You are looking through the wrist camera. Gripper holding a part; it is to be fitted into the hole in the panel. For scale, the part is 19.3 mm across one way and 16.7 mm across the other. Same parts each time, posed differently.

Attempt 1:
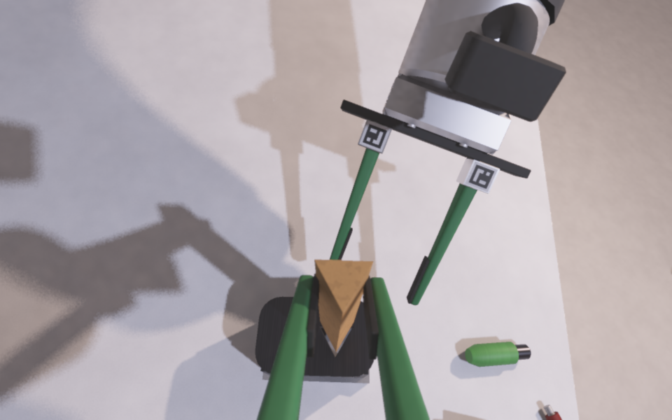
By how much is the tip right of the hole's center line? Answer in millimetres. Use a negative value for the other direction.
0
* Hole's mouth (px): (335, 336)
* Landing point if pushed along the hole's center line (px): (335, 336)

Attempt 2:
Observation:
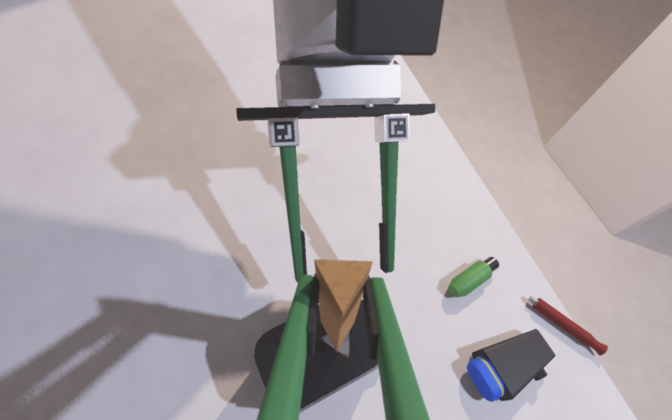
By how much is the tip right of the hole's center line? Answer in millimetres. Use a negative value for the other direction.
-2
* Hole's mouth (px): (339, 339)
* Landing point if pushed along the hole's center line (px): (336, 334)

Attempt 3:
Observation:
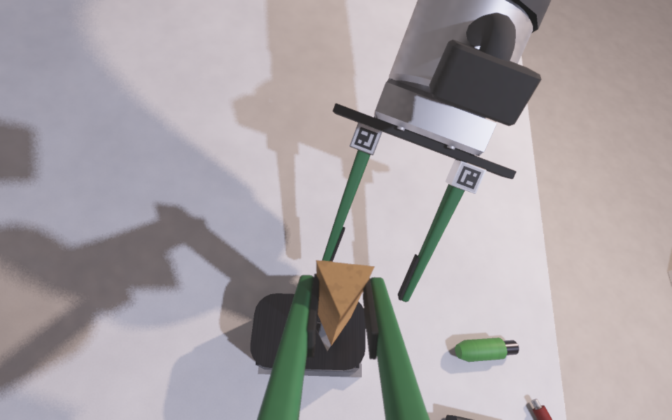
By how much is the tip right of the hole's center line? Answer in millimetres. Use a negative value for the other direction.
+3
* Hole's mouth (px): (328, 331)
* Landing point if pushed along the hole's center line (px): (332, 332)

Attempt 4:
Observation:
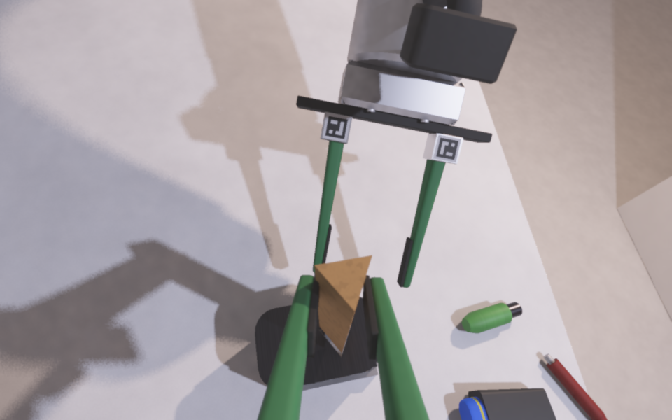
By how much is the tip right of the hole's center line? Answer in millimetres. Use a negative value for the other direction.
0
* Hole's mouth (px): (337, 336)
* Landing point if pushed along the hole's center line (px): (337, 336)

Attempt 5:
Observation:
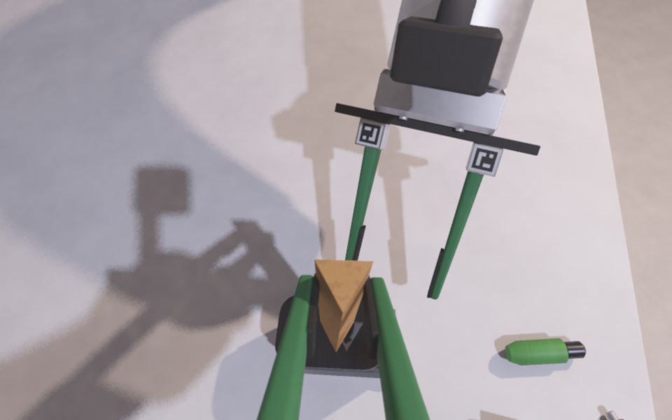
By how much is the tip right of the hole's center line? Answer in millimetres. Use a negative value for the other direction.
-1
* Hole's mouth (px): (347, 330)
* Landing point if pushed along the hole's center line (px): (346, 339)

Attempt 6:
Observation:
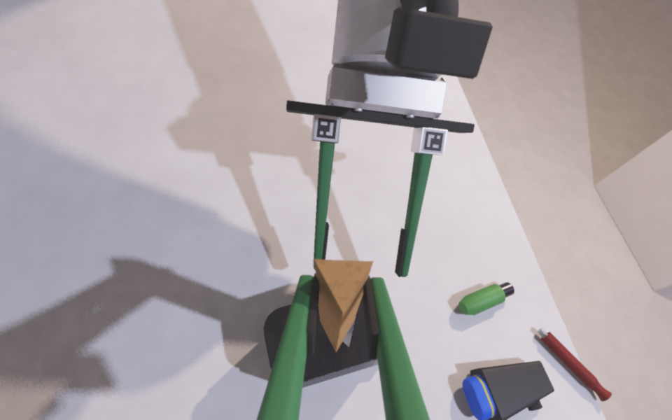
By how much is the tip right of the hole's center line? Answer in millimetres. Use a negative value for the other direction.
-5
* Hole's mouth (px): (343, 328)
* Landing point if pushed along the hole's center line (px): (335, 336)

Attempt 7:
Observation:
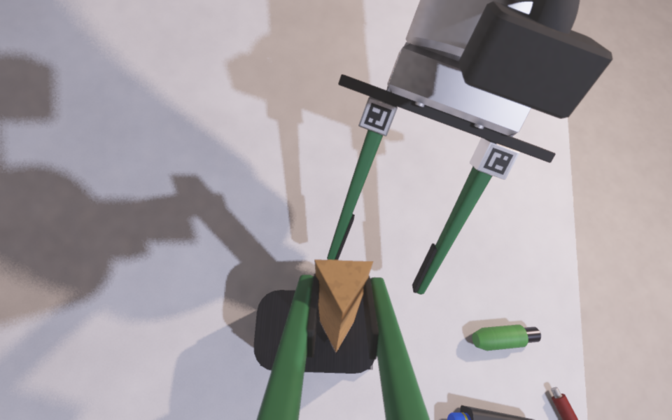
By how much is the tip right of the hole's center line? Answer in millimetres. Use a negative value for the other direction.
0
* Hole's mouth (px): (336, 331)
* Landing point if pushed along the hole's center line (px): (336, 331)

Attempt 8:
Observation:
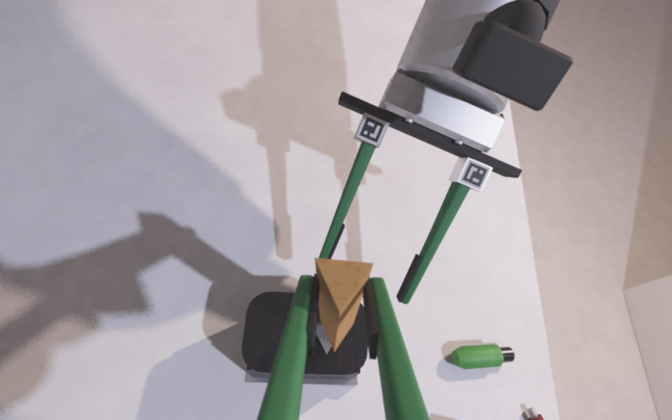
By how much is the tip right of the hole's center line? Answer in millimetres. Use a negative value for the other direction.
+4
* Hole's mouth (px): (327, 333)
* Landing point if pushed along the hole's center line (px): (334, 334)
